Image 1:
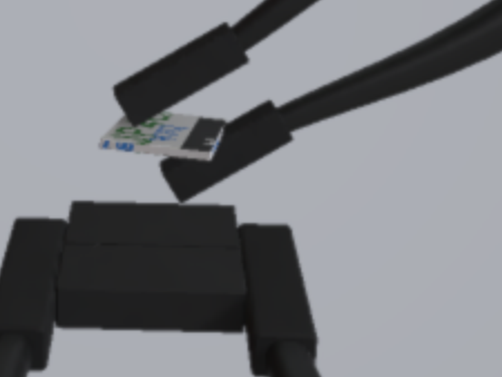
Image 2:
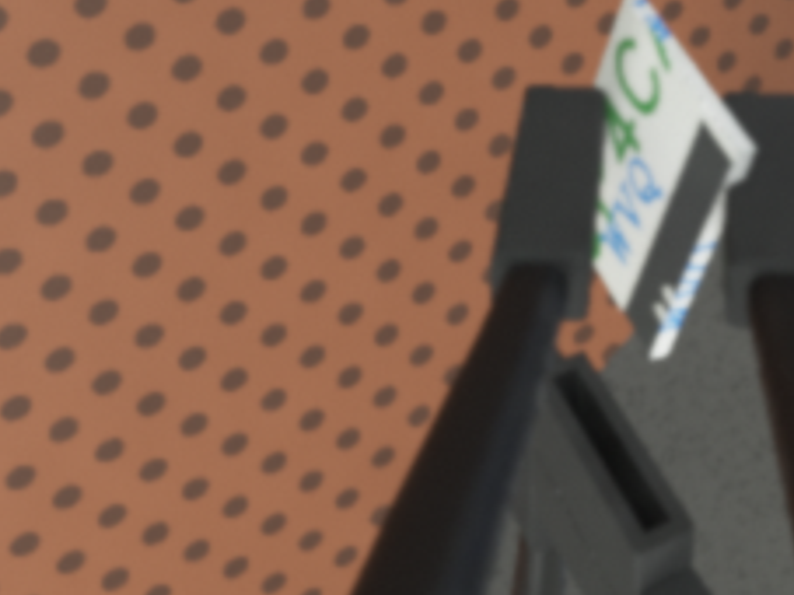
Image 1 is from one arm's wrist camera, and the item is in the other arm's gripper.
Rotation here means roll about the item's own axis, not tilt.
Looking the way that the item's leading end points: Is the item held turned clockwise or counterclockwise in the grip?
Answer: Counterclockwise

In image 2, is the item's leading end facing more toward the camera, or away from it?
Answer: Away
